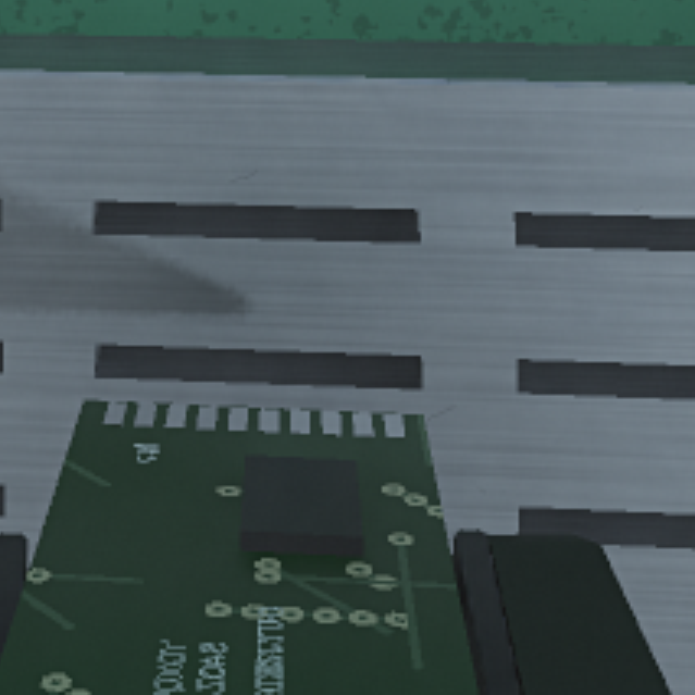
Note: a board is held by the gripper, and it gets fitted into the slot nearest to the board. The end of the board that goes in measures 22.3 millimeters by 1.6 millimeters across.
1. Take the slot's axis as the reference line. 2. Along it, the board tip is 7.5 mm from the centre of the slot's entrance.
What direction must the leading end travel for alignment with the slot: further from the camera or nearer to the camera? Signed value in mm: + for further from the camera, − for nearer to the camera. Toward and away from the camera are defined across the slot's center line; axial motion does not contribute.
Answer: 0
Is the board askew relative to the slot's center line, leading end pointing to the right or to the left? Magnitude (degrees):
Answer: 1 deg right
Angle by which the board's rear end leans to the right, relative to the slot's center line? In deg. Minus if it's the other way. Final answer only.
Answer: -1
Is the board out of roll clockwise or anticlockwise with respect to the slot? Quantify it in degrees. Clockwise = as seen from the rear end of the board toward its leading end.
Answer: 0 deg
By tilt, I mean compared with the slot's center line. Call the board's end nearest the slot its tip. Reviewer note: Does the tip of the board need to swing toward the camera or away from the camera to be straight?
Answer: The tip needs to swing 7° toward the camera.
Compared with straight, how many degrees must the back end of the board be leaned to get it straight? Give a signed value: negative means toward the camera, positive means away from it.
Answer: +7°
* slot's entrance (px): [256, 366]
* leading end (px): [251, 418]
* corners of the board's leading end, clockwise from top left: [84, 398], [423, 413], [423, 439], [84, 424]
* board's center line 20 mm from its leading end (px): [242, 571]
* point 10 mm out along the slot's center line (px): [254, 445]
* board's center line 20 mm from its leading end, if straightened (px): [247, 618]
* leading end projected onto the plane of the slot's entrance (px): [253, 362]
